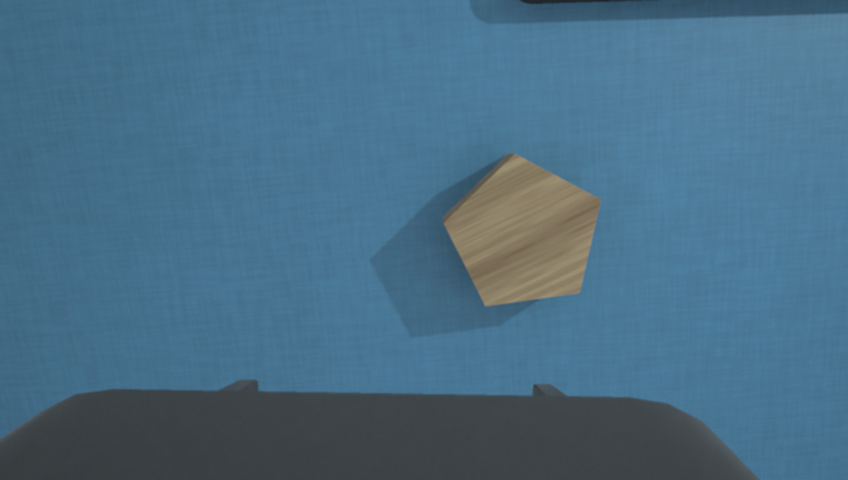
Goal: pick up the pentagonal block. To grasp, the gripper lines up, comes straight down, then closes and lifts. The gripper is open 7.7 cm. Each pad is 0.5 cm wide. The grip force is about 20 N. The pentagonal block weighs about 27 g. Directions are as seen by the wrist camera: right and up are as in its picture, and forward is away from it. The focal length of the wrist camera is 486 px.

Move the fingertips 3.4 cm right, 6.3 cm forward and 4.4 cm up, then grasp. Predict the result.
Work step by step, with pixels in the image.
Open fingertips: (393, 234) and (581, 236)
Their height above the table: 1.2 cm
Way in: a finger hits the pentagonal block at (592, 233).
Answer: A finger hits the pentagonal block on the way in.

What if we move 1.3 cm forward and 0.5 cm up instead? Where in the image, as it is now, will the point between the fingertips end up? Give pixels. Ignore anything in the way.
(397, 358)
